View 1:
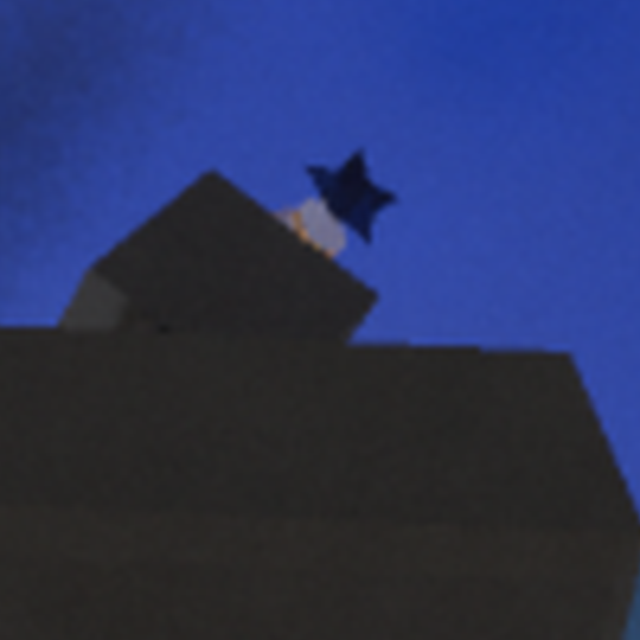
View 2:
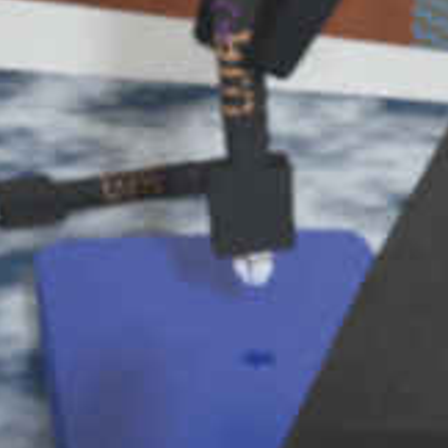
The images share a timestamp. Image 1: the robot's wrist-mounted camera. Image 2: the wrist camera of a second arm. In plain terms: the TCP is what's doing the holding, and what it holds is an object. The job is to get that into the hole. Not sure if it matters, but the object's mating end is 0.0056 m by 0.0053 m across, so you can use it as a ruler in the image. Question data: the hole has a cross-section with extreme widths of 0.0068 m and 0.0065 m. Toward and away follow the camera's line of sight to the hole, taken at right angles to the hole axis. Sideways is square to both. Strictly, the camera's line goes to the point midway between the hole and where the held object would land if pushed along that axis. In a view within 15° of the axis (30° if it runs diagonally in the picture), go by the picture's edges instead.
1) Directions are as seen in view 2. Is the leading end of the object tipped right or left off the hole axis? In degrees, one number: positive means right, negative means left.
3.3

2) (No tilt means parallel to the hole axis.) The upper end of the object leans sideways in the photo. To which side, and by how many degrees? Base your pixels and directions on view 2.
Left, 3.3°

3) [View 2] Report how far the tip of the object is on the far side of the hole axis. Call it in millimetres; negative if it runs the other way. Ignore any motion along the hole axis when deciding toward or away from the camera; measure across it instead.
4.2

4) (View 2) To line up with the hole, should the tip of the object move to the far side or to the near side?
near side

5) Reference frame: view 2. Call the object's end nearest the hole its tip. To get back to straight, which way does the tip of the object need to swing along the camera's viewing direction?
Toward the camera

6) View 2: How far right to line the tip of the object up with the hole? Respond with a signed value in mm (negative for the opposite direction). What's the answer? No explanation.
0.4

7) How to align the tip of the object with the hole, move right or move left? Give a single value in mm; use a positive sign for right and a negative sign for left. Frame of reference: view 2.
0.4
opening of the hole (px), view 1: (348, 196)
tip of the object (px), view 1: (320, 222)
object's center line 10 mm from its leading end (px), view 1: (242, 293)
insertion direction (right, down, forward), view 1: [0.49, -0.42, 0.76]
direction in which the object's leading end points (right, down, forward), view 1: [0.57, -0.42, 0.71]
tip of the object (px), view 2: (255, 281)
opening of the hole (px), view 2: (258, 358)
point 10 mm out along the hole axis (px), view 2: (258, 299)
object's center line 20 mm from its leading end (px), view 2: (247, 162)
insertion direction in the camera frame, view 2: [-0.05, 0.89, 0.45]
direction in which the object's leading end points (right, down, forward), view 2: [0.00, 0.86, 0.52]
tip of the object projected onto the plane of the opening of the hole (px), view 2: (255, 346)
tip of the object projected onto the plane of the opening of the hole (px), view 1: (384, 151)
